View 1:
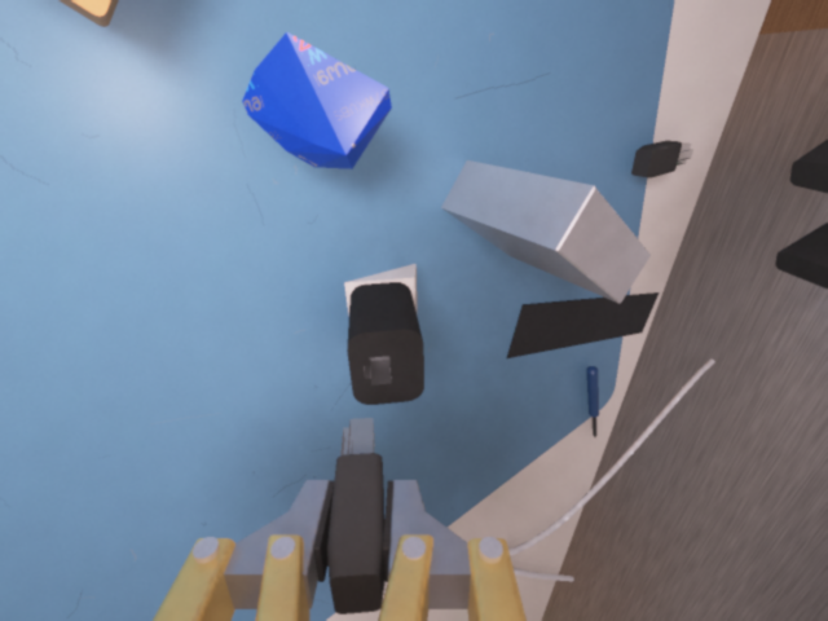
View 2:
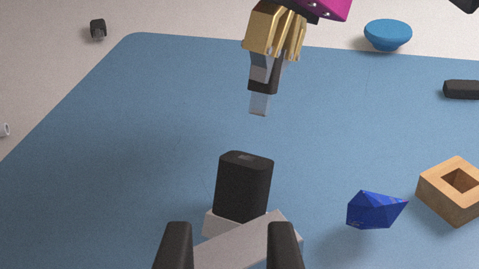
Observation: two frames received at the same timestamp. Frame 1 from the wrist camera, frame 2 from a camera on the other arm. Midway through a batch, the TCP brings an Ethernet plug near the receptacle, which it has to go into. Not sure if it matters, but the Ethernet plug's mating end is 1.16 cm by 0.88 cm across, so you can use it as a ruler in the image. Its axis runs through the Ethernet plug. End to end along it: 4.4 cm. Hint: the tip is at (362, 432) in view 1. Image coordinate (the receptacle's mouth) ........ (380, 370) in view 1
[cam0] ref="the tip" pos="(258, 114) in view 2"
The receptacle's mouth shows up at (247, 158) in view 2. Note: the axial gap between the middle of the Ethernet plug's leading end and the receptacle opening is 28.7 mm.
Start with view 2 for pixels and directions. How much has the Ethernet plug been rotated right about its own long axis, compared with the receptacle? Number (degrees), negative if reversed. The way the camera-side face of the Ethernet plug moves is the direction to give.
-2
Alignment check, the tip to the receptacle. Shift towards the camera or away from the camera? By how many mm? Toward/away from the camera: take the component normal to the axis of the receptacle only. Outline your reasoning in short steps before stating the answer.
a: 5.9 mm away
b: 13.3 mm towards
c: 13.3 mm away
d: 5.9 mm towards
View 2: tip at (258, 114), receptacle at (247, 158)
View 1: tip at (362, 432), receptacle at (380, 370)
Let g be the gap along the axis, d the offset away from view 2's camera, and s the offset to the right in view 2
s ≈ 2.3 mm
In view 2 it looks 29.1 mm out along the axis: 0.95 g + 0.31 d = 29.1
In view 1 it looks -6.3 mm across the axis (right is positive): -0.93 d - 0.36 s = -6.3
Solving: g = 28.7 mm, d = 5.9 mm
Final answer: d
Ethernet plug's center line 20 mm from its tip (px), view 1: (360, 491)
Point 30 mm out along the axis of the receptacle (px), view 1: (384, 433)
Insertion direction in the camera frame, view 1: [-0.11, -0.49, 0.87]
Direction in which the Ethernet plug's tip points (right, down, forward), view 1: [-0.08, -0.49, 0.87]
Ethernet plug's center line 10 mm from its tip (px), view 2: (260, 99)
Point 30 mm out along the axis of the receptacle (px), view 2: (254, 114)
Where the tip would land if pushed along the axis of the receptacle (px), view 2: (251, 156)
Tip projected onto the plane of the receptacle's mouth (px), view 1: (362, 372)
